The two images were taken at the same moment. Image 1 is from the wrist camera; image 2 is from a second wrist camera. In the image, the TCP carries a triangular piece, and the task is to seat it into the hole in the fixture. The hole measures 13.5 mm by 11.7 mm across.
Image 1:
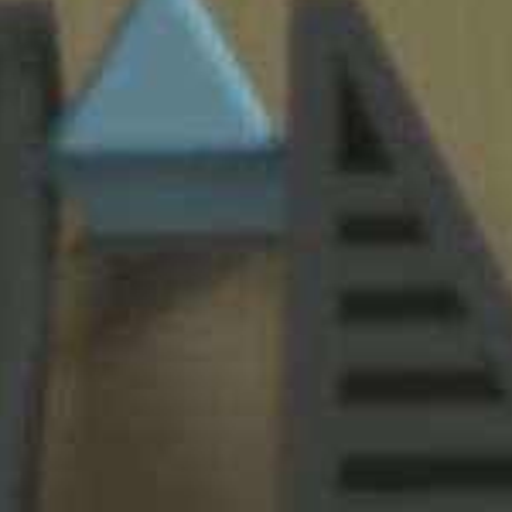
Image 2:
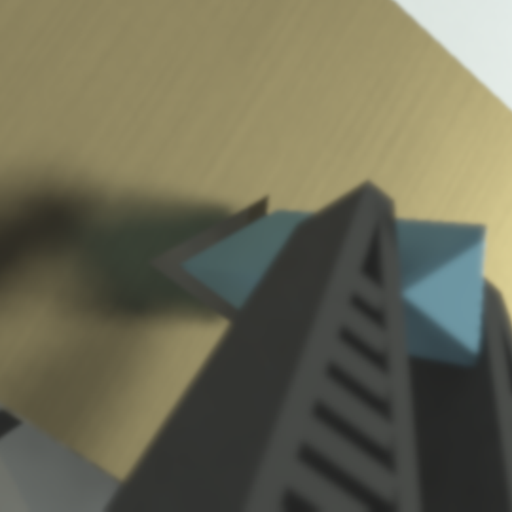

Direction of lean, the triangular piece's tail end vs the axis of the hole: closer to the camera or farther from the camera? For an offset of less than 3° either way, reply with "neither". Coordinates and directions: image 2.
neither
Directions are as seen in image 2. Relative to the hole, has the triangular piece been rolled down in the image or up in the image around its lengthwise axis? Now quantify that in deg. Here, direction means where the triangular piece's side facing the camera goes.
0°
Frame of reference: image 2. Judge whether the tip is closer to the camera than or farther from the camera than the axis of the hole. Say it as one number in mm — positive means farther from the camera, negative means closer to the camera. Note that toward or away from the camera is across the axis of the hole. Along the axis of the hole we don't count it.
1
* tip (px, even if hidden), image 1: (206, 170)
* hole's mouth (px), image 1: (197, 178)
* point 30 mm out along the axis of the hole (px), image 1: (154, 103)
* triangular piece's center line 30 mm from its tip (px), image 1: (164, 94)
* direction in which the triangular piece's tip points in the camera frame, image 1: [0.00, 0.30, 0.95]
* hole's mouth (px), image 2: (225, 265)
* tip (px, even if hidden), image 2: (238, 267)
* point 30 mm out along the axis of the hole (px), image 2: (422, 291)
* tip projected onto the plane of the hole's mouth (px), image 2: (231, 266)
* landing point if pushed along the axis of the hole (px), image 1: (207, 173)
